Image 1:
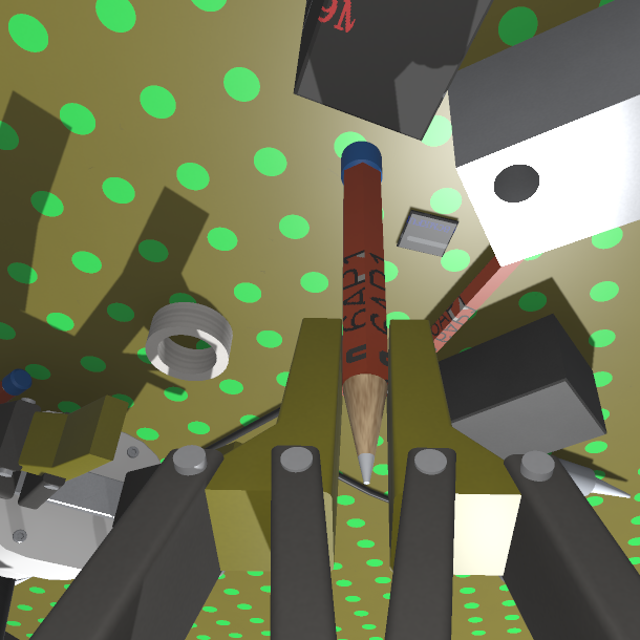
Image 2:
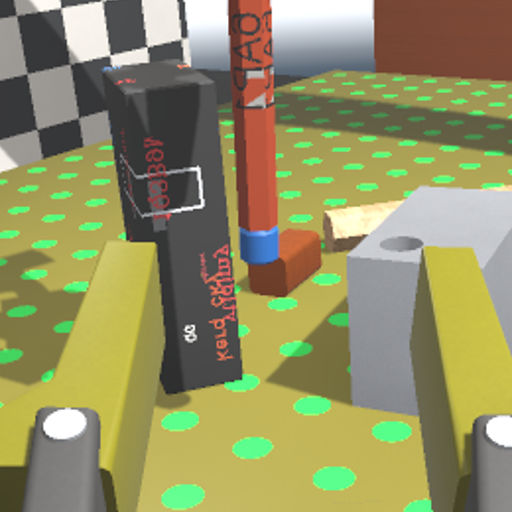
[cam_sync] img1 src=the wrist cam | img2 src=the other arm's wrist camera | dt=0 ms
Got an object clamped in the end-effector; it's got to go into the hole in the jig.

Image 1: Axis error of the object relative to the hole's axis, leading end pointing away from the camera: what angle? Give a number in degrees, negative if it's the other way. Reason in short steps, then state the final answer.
If it were straight, the object would be seen about 34° from end-on
It's seen about 35° from end-on
Its tail end leans 35 - 34 = 1° further from the camera, so its leading end points nearer to the camera
Answer: -1

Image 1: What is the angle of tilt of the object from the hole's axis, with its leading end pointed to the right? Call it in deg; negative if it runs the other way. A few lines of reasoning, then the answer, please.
Leading end at x=361, y=156
50 mm back along its center line: x=363, y=302
If it were straight, that would be at x=357, y=297
The difference has a component of 5.5 px to the right
At about 4.8 px/mm, that's 5.5 / 4.8 = 1.1 mm
Its tail end leans asin(1.1 / 50) = 1° that way, so its leading end points to the left
Answer: -1

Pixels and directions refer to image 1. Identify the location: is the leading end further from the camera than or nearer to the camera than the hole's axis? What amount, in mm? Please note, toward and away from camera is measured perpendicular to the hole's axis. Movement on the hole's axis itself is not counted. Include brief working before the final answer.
Image 1: leading end at x=361, y=156, hole at x=516, y=183
Image 2: leading end at x=259, y=259, hole at x=401, y=243
Let g be the gap along the axis, d the offset away from image 1's camera, and s the offset to the right in image 1
s ≈ -38.5 mm
In image 1 it looks -15.6 mm out along the axis: 0.6 g + 0.79 d + 0.13 s = -15.6
In image 2 it looks -3.1 mm out along the axis: 0.94 g - 0.2 d + 0.28 s = -3.1
Solving: g = 4.6 mm, d = -16.9 mm
Answer: Nearer, 16.9 mm

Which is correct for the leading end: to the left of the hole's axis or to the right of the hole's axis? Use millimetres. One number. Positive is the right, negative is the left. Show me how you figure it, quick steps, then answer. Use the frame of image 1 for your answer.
Leading end at x=361, y=156, hole at x=516, y=183
Gap along the axis ≈ 4.4 mm
Pushed straight in, it lands at x=361, y=146
Its miss has a component of 151.2 px to the left
Scale that way ≈ 3.93 px/mm
Offset = 151.2 / 3.93 = 38.5 mm
Answer: -38.5

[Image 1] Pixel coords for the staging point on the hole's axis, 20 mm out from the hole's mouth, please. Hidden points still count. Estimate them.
x=525, y=233

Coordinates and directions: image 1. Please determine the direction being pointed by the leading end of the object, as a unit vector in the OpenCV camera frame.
[-0.01, -0.80, 0.59]

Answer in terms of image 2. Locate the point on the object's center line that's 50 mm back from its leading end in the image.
x=251, y=59

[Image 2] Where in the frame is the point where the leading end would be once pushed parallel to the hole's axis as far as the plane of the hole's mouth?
x=261, y=275
